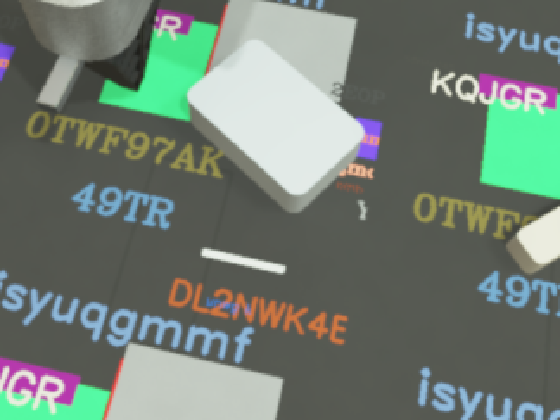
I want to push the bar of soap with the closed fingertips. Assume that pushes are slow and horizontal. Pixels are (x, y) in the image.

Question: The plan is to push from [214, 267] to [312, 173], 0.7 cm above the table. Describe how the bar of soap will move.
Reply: It slides, and turns counterclockwise by about 30° (seen from above).
